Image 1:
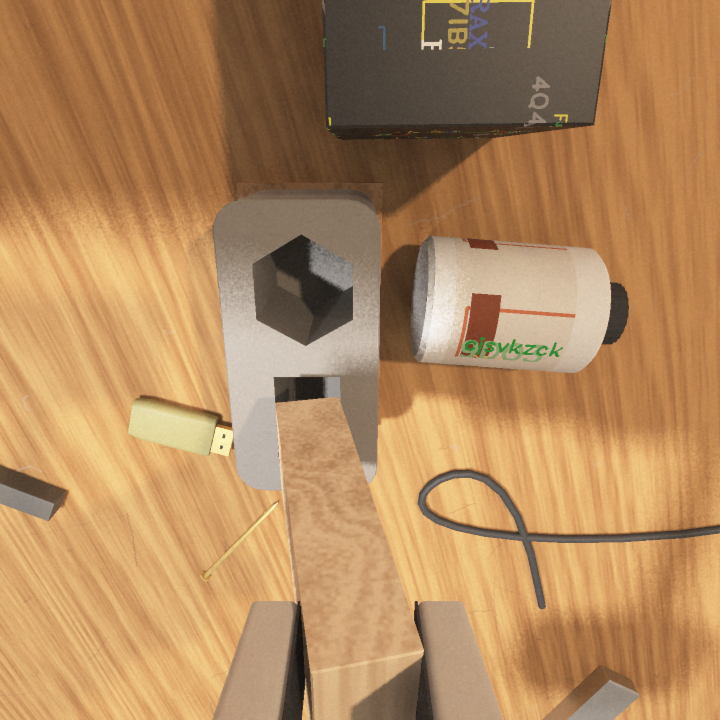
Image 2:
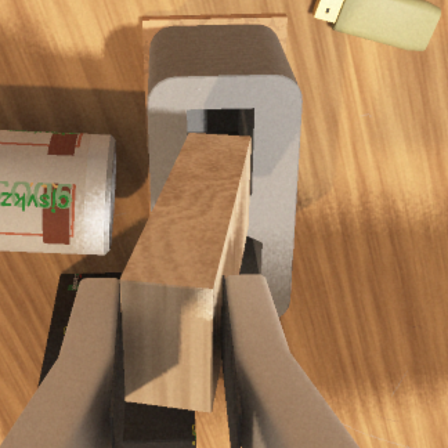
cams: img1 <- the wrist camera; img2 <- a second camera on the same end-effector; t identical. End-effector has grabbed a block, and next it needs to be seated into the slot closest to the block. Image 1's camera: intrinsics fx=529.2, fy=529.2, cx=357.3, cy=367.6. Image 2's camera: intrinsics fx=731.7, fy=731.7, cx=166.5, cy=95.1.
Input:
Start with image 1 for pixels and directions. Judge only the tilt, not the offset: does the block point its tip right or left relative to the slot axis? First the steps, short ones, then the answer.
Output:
Tip at [308, 440]
50 mm back along its center line: [333, 558]
If it were straight, that would be at [290, 544]
The difference has a component of 45.2 px right
At about 4.12 px/mm, that's 45.2 / 4.12 = 11.0 mm
Its rear end leans asin(11.0 / 50) = 13° that way, so its tip points left
Final answer: Left
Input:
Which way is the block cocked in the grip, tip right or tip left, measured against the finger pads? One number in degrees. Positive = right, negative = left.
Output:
-12
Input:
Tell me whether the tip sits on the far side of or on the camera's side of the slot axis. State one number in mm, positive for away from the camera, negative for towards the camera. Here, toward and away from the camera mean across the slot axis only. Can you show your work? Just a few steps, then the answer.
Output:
Image 1: tip at [308, 440], slot at [308, 421]
Image 2: tip at [219, 179], slot at [220, 153]
Let g be the gap along the axis, d the offset away from image 1's camera, and s the offset to the right in image 1
s ≈ 1.2 mm
In image 1 it looks 5.9 mm out along the axis: 0.47 g + 0.88 d - 0.01 s = 5.9
In image 2 it looks 8.1 mm out along the axis: 0.49 g - 0.82 d - 0.28 s = 8.1
Solving: g = 15.0 mm, d = -1.3 mm
Final answer: -1.3
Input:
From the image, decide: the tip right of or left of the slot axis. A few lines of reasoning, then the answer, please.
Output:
Tip at [308, 440], slot at [308, 421]
Gap along the axis ≈ 15.0 mm
Pushed straight in, it lands at [312, 419]
Its miss has a component of 3.3 px right
Scale that way ≈ 2.83 px/mm
Offset = 3.3 / 2.83 = 1.2 mm
Final answer: Right
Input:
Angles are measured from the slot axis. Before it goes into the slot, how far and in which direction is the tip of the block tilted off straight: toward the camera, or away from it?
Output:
4° toward the camera
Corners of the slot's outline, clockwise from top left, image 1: [273, 377], [340, 377], [341, 463], [279, 463]
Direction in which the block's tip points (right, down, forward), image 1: [-0.20, -0.46, 0.86]
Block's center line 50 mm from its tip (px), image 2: [194, 258]
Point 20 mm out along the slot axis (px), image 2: [224, 184]
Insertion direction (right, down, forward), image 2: [-0.01, -0.42, 0.91]
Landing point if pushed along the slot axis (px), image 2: [216, 156]
